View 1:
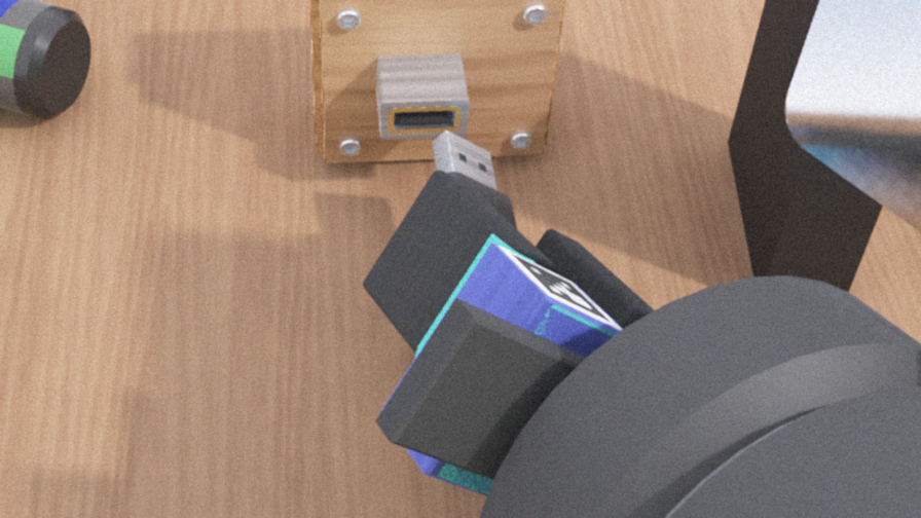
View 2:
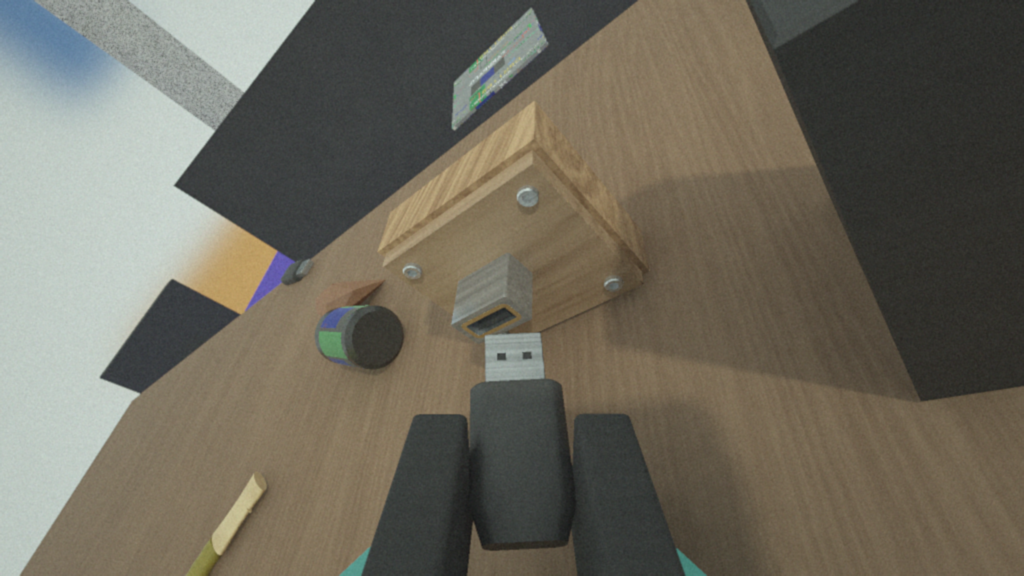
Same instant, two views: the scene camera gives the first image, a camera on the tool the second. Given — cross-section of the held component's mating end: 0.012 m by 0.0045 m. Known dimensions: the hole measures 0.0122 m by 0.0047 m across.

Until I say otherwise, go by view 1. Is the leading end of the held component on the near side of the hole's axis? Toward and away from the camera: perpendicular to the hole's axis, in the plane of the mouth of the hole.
no
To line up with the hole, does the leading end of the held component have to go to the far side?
no
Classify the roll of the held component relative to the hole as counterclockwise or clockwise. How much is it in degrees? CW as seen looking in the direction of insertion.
39.1° clockwise
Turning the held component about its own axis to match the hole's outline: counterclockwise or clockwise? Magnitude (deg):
39.1° counterclockwise
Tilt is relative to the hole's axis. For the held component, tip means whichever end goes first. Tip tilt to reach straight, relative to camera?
5.6° away from the camera.
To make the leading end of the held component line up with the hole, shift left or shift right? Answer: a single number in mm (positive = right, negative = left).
-6
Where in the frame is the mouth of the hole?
[424, 120]
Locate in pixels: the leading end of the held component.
[460, 146]
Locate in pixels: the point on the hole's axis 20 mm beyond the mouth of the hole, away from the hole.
[434, 191]
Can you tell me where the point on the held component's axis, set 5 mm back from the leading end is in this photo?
[464, 166]
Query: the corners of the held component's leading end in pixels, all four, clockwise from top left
[430, 141], [446, 129], [490, 151], [475, 163]
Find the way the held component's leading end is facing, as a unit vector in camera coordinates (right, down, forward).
[-0.14, -0.80, 0.58]
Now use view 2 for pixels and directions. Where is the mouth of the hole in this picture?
[491, 321]
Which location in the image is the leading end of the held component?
[513, 338]
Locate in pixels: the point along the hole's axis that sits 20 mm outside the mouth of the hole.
[484, 398]
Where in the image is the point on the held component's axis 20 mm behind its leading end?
[518, 426]
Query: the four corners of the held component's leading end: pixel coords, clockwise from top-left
[485, 334], [540, 331], [540, 343], [486, 345]
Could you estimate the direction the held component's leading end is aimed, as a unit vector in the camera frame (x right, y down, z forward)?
[-0.04, -0.78, 0.63]
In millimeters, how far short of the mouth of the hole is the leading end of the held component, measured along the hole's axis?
7 mm
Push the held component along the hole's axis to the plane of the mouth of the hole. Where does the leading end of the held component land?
[514, 312]
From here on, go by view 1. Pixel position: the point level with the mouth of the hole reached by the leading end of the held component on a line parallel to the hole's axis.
[456, 121]
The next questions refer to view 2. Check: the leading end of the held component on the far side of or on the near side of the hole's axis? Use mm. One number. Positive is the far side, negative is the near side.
-4
